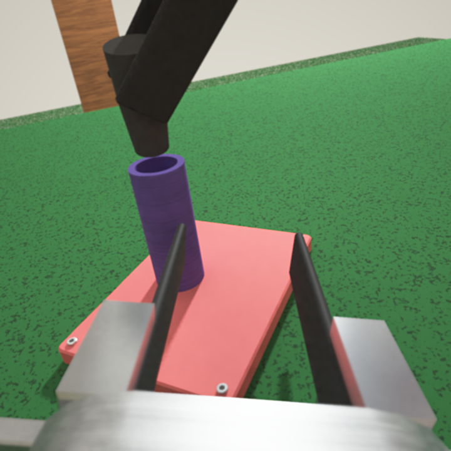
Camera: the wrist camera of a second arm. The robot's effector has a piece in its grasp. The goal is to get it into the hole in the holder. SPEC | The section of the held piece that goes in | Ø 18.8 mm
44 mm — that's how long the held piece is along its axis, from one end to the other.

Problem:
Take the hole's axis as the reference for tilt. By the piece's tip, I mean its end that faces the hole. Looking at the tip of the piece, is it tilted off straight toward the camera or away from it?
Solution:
Away
